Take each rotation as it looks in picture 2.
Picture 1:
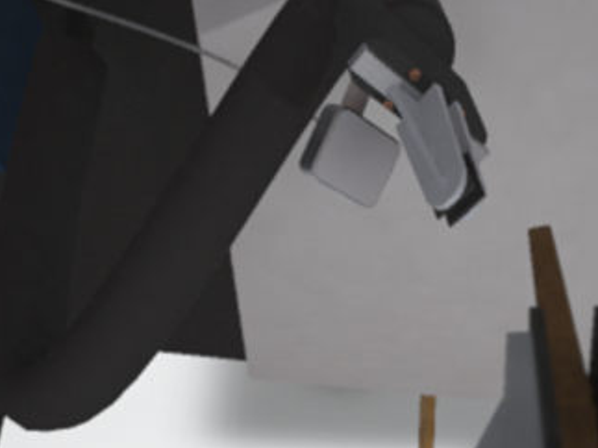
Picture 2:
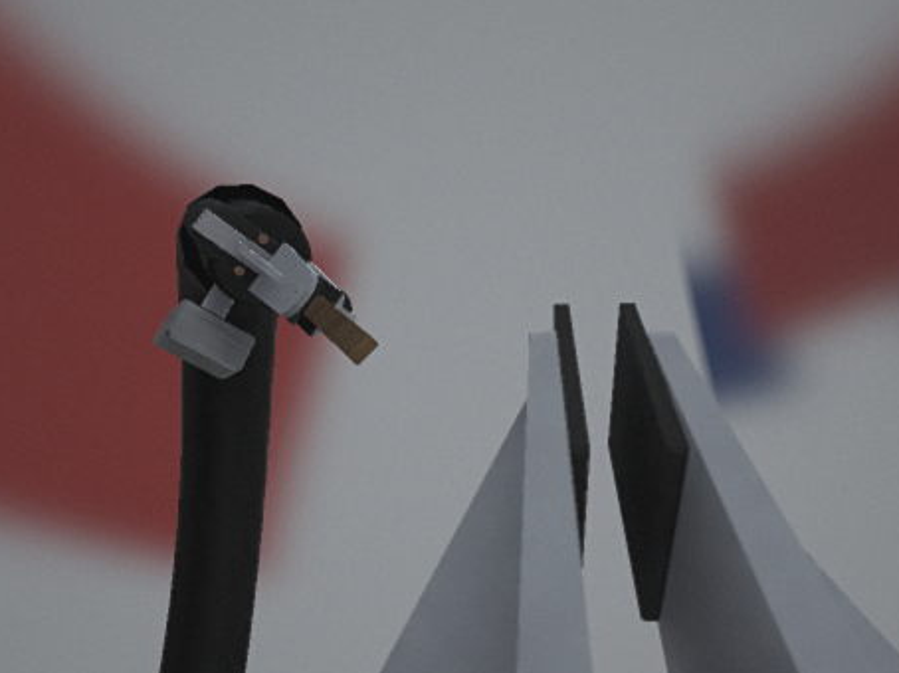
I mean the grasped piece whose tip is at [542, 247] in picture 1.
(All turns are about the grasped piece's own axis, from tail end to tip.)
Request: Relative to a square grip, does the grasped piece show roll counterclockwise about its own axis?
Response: No
